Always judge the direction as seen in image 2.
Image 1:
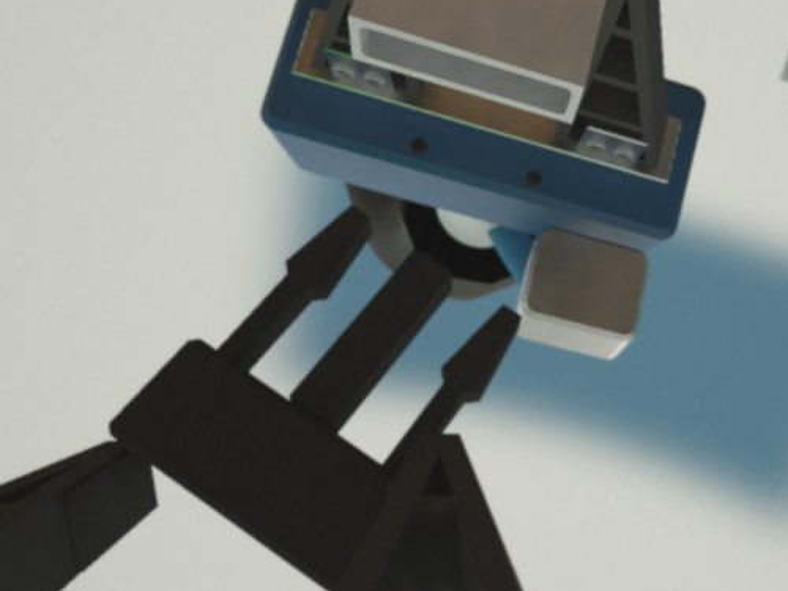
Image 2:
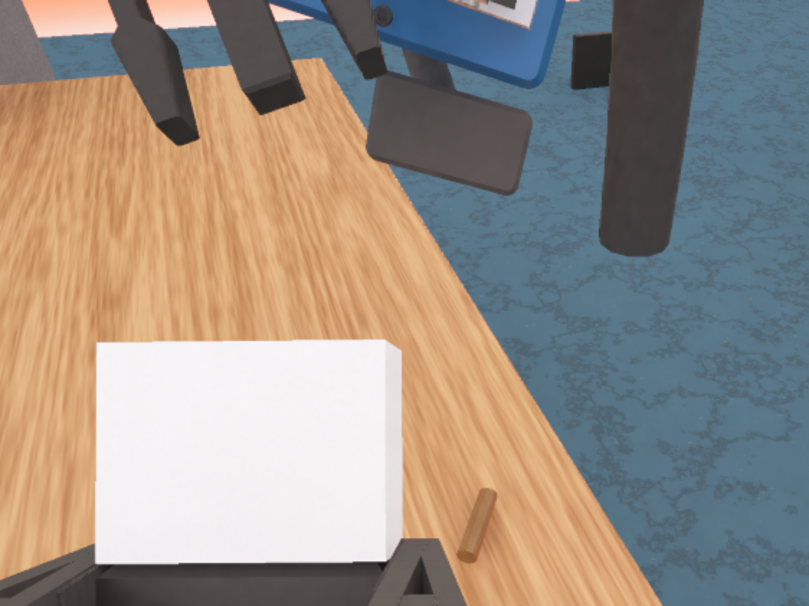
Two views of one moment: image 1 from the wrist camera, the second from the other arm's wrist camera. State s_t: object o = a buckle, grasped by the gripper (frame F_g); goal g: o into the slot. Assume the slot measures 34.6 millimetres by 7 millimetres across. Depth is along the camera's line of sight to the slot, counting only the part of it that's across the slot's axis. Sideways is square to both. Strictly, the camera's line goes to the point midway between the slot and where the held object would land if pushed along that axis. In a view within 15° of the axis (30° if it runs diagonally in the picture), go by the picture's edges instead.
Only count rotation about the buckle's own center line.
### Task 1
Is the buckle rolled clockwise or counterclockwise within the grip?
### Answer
Counterclockwise

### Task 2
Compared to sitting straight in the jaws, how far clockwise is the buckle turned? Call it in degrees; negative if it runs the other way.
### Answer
-12
